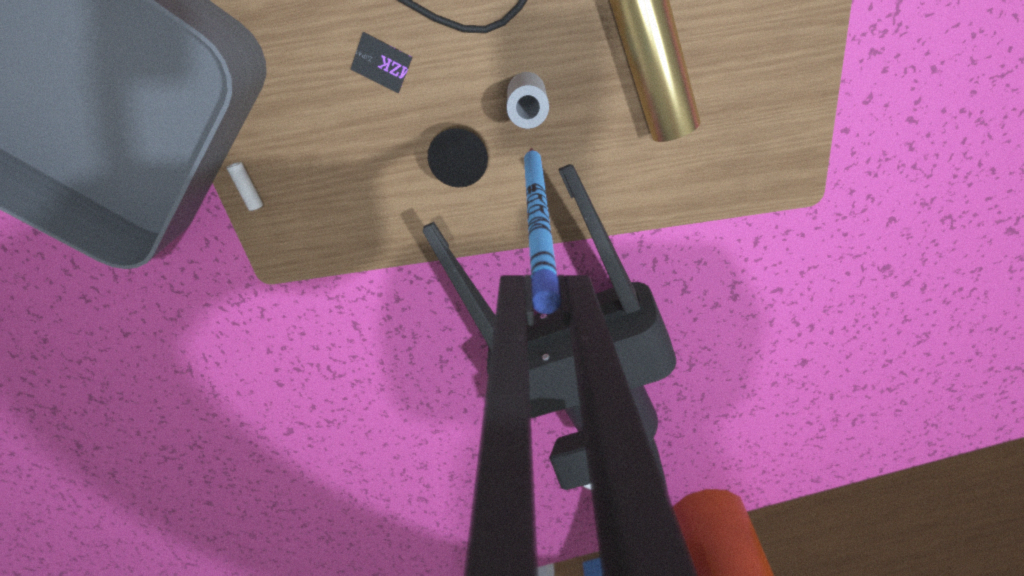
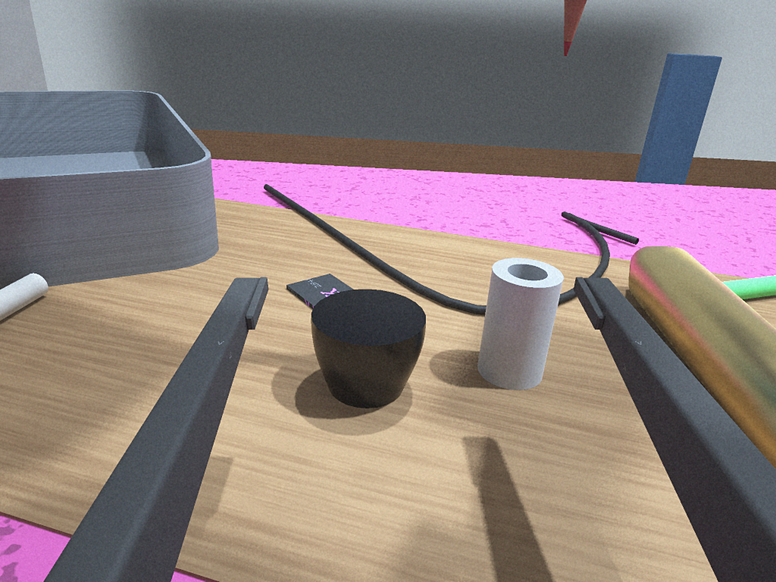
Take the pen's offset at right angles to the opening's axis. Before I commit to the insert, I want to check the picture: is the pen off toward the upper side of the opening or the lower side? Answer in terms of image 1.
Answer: It's off toward the lower side in the picture.

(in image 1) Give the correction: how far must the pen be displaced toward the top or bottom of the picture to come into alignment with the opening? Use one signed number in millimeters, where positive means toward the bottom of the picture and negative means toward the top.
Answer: -2.3 mm

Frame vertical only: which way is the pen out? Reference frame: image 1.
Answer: Toward the bottom
